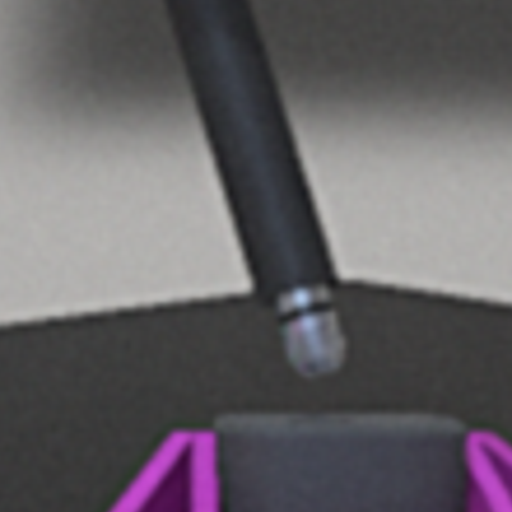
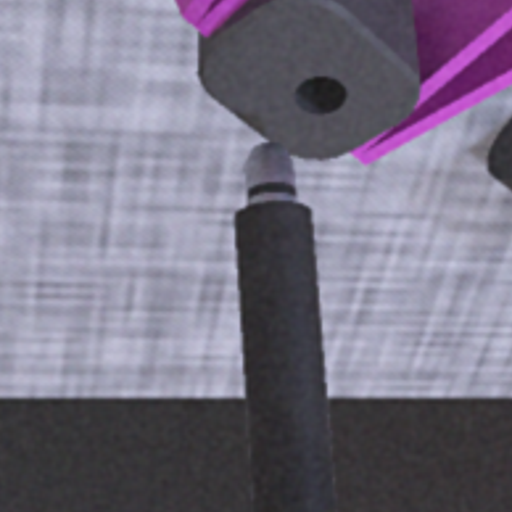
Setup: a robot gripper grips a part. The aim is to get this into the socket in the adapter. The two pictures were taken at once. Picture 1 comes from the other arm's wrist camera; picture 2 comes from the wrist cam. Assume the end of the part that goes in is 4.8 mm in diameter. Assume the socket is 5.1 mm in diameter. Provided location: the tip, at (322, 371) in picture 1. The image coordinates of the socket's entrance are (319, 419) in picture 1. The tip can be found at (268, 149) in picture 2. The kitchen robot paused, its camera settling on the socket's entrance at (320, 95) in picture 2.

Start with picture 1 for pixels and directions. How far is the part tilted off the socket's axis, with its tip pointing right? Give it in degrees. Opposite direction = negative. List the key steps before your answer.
Tip at (322, 371)
30 mm back along its center line: (222, 51)
If it were straight, that would be at (321, 22)
The difference has a component of 100.7 px left
At about 11.43 px/mm, that's 100.7 / 11.43 = 8.8 mm
Its rear end leans asin(8.8 / 30) = 17° that way, so its tip points right
Answer: +17
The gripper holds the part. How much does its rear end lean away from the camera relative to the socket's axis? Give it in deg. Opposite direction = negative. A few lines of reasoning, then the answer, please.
If it were straight, the part would be seen about 88° from end-on
It's seen about 96° from end-on
Its rear end leans 96 - 88 = 8° farther from the camera, so its tip points closer to the camera
Answer: +8
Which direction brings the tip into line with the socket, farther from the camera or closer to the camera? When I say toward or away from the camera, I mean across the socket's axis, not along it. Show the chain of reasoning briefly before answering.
Picture 1: tip at (322, 371), socket at (319, 419)
Picture 2: tip at (268, 149), socket at (320, 95)
Let g be the gap along the axis, d the offset away from picture 1's camera, and s the offset to the right in picture 1
s ≈ 0.2 mm
In picture 1 it looks 4.2 mm out along the axis: 1.0 g + 0.07 d = 4.2
In picture 2 it looks -5.2 mm across the axis (right is positive): -0.84 d - 0.55 s = -5.2
Solving: g = 3.8 mm, d = 6.1 mm
Answer: closer
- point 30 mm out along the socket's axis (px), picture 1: (318, 52)
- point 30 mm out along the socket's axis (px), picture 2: (330, 351)
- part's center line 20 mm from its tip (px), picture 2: (282, 348)
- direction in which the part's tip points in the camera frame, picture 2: [-0.07, -0.94, 0.32]
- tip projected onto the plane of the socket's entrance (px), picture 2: (268, 121)
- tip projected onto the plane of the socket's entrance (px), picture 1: (322, 414)
